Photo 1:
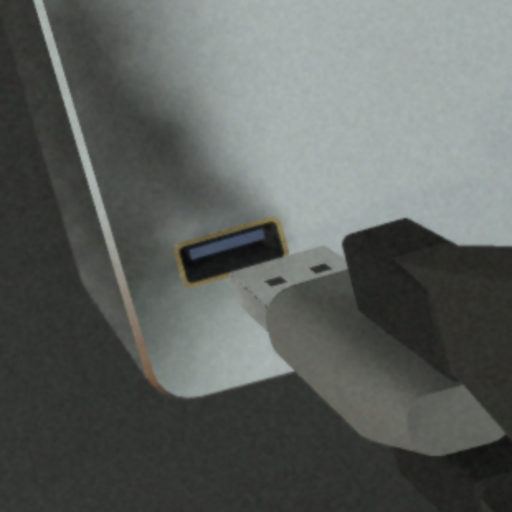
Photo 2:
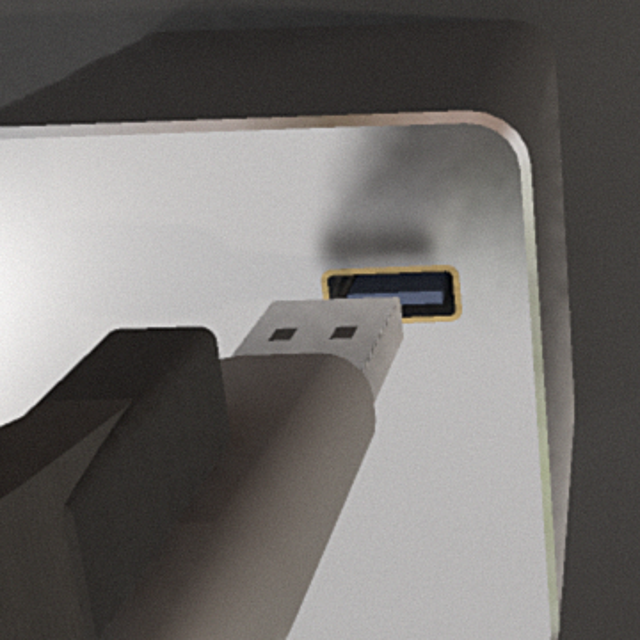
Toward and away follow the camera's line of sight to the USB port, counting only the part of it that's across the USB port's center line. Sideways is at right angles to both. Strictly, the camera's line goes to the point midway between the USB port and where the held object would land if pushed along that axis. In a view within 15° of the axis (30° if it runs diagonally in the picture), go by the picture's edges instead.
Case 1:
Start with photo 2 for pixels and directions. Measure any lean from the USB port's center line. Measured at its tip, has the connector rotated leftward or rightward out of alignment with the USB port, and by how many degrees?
Rightward, 2°

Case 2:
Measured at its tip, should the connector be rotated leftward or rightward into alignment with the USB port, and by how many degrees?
Leftward, 2°

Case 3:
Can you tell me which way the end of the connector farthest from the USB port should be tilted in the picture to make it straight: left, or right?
Right

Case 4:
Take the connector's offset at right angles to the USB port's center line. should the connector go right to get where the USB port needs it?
yes

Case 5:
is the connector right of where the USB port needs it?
no

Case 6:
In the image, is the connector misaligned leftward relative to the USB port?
Yes
